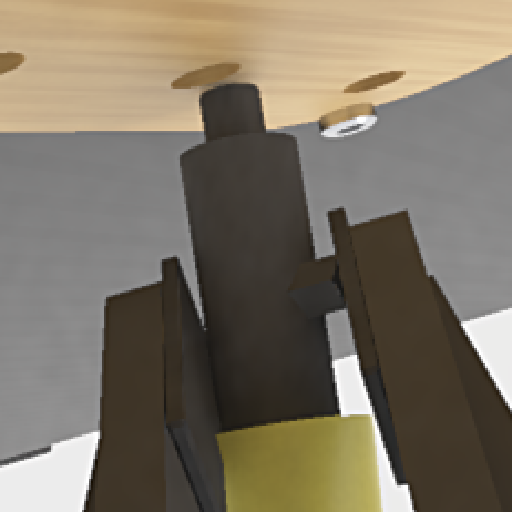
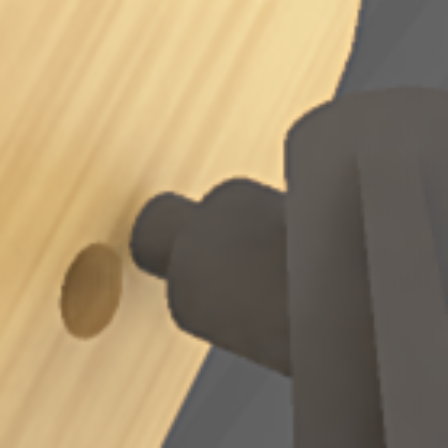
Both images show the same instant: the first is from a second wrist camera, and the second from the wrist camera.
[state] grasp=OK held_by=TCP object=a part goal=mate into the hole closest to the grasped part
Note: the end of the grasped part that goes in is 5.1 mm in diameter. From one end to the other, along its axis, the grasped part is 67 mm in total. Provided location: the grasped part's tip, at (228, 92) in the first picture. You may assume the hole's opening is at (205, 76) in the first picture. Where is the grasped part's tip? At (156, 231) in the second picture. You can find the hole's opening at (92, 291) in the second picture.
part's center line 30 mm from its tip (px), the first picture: (285, 449)
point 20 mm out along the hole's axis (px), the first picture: (272, 316)
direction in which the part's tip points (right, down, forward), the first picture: [-0.14, -0.98, 0.16]
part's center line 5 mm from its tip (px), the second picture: (220, 257)
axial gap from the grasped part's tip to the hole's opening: 0.4 mm
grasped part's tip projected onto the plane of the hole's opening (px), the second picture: (150, 229)
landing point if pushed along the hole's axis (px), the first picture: (227, 87)
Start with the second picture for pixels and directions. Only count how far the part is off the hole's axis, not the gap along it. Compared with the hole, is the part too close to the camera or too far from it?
Too far
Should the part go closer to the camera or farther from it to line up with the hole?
Closer
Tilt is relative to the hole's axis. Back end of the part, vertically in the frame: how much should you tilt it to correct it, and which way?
7.0°, up
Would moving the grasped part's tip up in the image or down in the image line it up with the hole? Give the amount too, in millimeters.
down, 4.4 mm
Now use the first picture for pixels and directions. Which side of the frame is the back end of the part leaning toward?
Left
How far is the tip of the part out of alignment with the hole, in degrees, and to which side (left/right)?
6.4 degrees, right
